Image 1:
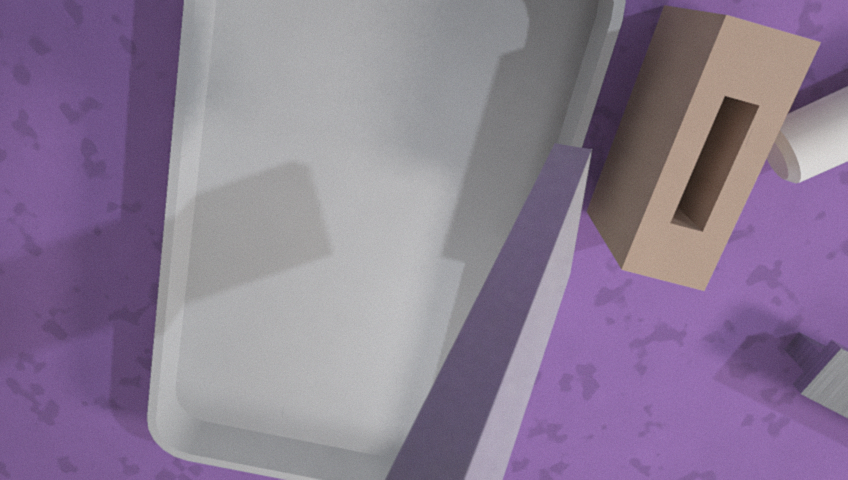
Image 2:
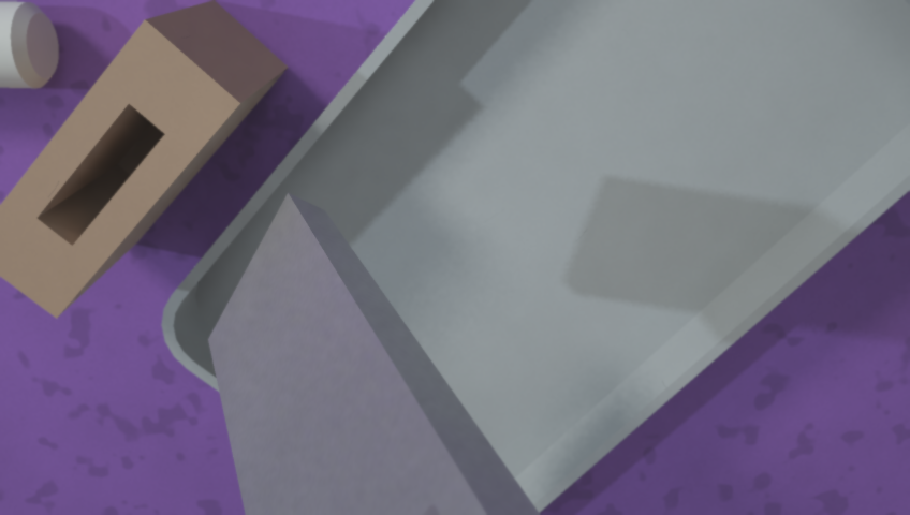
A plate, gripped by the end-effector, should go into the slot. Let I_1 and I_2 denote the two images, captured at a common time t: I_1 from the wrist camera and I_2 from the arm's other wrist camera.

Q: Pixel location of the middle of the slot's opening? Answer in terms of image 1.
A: (713, 166)

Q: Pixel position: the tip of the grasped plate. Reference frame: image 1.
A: (563, 211)

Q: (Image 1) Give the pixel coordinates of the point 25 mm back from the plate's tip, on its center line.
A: (534, 283)

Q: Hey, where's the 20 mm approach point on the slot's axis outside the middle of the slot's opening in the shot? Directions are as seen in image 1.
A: (754, 196)

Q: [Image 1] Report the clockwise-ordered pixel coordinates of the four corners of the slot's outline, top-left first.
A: (724, 95), (759, 105), (702, 231), (669, 223)

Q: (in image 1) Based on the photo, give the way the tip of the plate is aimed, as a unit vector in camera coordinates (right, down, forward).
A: [0.35, -0.50, 0.79]

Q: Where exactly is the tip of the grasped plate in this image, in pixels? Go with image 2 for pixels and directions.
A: (266, 274)

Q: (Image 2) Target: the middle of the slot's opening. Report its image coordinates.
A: (99, 177)

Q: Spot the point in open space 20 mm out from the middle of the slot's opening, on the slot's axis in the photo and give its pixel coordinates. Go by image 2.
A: (44, 213)

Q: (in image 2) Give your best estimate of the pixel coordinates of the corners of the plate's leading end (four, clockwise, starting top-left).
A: (287, 192), (324, 209), (245, 352), (208, 338)

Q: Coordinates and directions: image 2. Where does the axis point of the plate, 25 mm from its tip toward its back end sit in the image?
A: (294, 342)

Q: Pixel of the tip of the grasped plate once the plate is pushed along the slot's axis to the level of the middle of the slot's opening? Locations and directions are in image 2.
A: (285, 241)

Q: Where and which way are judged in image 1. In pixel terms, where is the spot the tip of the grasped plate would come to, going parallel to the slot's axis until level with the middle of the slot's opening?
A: (550, 187)

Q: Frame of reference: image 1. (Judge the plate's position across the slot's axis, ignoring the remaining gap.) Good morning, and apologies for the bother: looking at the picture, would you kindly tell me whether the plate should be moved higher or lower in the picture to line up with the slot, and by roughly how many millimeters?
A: Higher, by 5 mm

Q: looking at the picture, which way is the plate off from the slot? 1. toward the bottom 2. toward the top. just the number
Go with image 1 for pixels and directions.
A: 1

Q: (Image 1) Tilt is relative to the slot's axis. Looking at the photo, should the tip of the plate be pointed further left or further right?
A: It should be pointed further left.

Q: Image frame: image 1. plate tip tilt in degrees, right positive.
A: 19

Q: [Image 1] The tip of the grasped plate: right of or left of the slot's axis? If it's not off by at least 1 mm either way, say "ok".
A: left

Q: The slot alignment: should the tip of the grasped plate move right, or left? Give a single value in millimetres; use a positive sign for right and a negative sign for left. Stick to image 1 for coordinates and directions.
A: +33

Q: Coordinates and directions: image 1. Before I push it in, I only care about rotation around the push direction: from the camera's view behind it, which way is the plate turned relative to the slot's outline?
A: Counterclockwise

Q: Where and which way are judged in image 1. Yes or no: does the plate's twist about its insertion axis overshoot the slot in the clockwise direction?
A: No

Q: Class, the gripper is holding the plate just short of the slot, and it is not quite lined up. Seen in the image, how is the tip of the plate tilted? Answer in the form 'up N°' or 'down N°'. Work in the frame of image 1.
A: up 10°
